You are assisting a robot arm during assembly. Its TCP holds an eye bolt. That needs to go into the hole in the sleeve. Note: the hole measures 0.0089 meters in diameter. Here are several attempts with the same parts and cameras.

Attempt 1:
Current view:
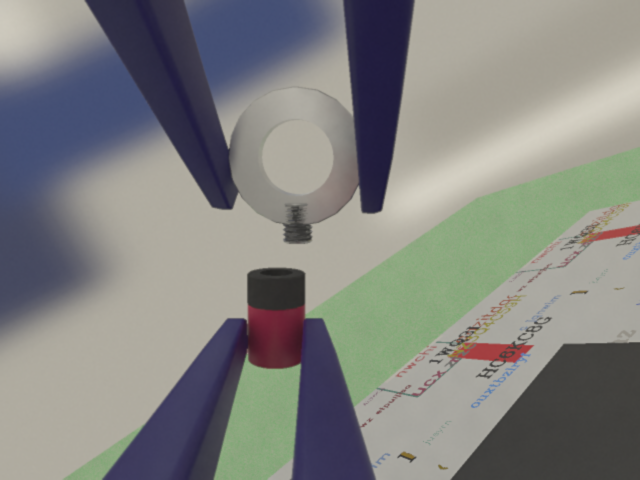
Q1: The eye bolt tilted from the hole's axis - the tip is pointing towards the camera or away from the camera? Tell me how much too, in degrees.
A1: 3° away
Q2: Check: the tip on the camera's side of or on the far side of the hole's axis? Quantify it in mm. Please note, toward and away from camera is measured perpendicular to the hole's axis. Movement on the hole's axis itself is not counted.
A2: 2 mm to the camera's side
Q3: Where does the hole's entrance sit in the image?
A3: (276, 272)

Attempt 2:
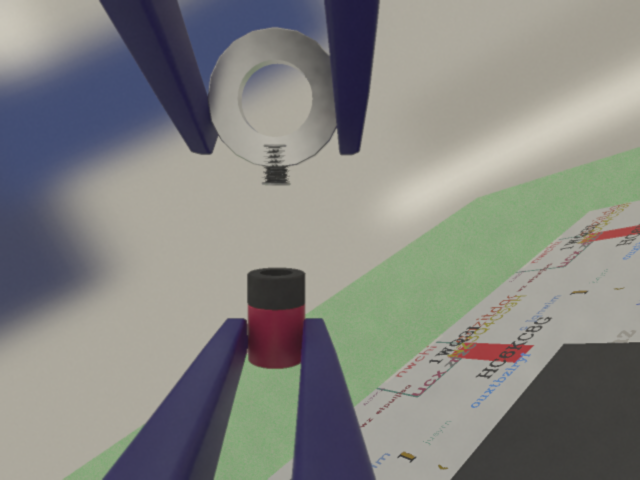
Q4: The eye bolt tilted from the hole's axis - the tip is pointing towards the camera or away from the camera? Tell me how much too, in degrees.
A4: 0°
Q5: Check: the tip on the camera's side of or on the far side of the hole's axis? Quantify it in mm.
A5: 0 mm
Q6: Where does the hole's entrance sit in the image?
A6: (276, 272)

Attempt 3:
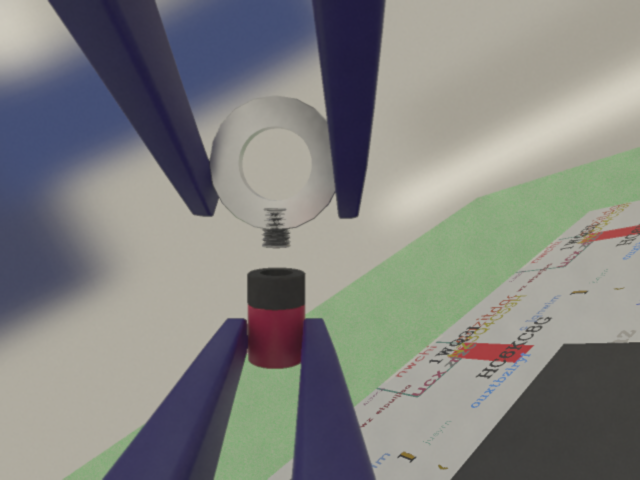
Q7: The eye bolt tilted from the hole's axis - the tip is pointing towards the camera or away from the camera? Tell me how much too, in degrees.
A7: 1° towards
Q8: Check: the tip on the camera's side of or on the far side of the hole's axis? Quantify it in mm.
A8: 0 mm
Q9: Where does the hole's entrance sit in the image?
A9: (276, 272)

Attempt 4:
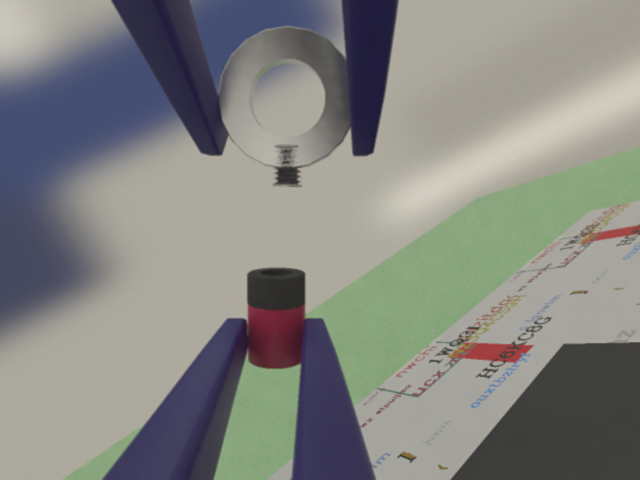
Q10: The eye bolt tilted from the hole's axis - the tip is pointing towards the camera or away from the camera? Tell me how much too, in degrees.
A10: 2° towards
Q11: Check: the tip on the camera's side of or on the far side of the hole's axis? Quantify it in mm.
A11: 3 mm to the camera's side
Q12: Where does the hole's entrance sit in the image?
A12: (276, 272)

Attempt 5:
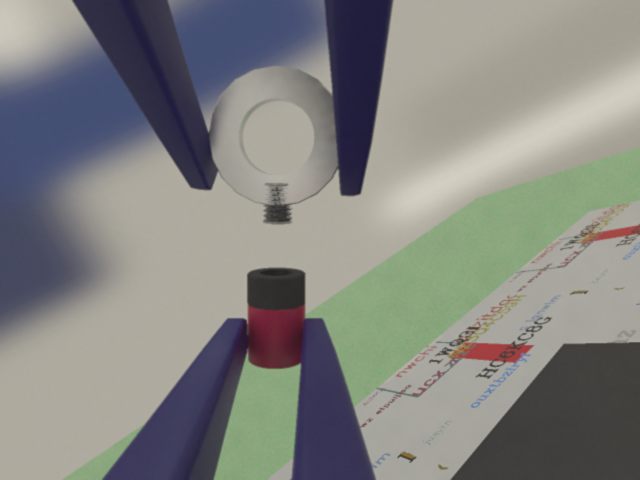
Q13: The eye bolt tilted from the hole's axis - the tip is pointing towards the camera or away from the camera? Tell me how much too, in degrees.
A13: 0°
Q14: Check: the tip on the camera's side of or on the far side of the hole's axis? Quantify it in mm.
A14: 3 mm to the camera's side
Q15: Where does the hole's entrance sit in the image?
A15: (276, 272)

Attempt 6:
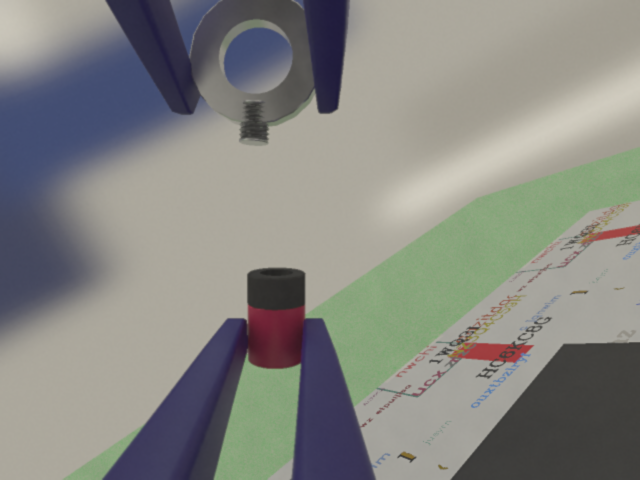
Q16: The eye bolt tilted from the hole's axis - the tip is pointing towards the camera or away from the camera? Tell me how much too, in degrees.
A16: 7° towards
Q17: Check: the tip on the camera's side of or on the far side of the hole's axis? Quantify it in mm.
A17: 1 mm to the far side
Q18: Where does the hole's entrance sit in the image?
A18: (276, 272)

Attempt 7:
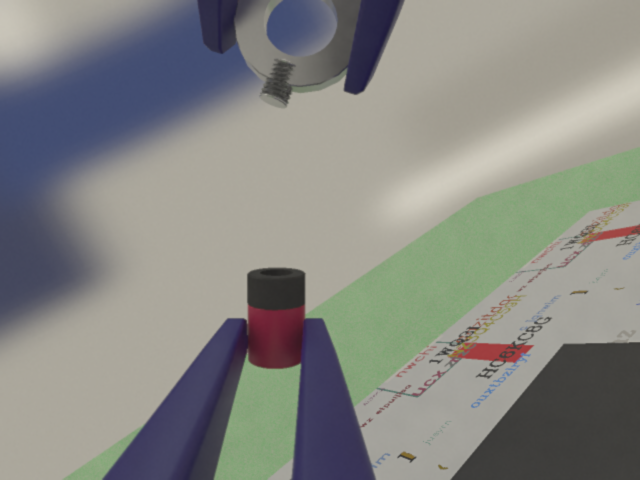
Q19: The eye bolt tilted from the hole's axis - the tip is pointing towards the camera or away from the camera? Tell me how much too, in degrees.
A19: 8° towards
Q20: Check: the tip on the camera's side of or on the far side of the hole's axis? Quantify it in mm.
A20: 2 mm to the far side
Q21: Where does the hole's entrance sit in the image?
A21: (276, 272)

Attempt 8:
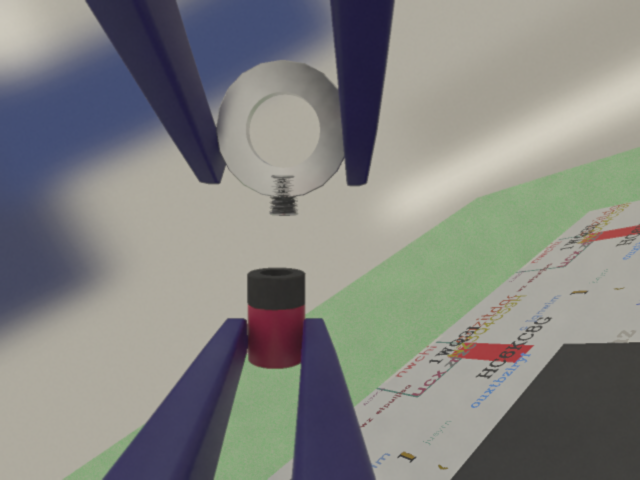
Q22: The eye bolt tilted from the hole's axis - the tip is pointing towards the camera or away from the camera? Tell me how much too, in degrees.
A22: 0°
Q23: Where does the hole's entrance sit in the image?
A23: (276, 272)
